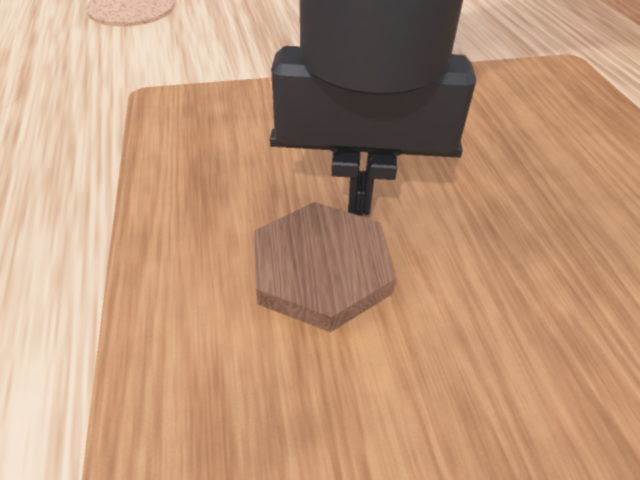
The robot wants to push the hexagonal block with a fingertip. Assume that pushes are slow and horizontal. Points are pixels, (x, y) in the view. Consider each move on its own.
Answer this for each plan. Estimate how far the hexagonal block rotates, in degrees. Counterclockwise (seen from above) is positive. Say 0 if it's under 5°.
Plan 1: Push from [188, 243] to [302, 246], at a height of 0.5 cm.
-16
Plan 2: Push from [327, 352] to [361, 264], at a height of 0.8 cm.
38
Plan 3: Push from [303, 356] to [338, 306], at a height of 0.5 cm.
19
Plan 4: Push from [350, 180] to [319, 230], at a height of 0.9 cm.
14
